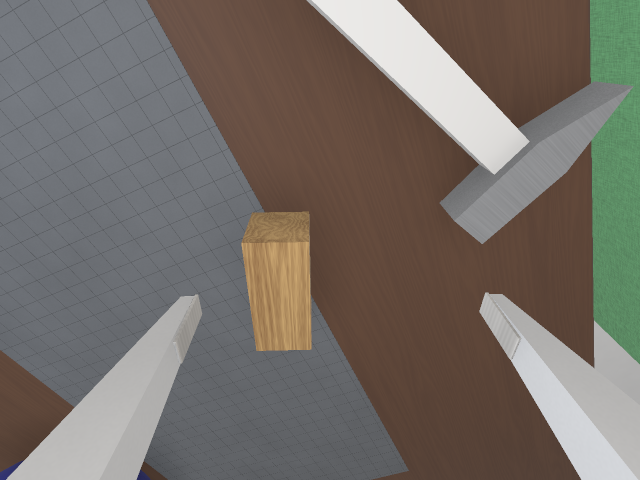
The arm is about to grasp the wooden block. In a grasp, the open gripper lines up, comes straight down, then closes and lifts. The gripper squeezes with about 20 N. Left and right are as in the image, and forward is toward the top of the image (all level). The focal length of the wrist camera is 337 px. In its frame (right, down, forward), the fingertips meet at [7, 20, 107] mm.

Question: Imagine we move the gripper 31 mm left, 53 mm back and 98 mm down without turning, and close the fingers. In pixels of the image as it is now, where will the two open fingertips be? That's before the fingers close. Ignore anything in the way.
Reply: [209, 267] and [348, 267]

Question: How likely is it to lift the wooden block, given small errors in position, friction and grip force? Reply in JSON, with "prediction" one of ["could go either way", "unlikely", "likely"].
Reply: {"prediction": "likely"}

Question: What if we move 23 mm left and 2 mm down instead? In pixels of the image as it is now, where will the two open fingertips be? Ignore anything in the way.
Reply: [129, 301] and [410, 299]

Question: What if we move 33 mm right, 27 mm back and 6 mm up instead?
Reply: [307, 374] and [564, 370]

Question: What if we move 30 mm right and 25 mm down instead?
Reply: [298, 259] and [529, 258]

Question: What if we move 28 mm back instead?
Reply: [214, 365] and [463, 362]

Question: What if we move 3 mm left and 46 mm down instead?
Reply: [223, 234] and [429, 233]

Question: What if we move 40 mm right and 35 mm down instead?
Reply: [324, 246] and [541, 245]

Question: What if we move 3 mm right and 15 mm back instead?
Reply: [218, 340] and [481, 337]
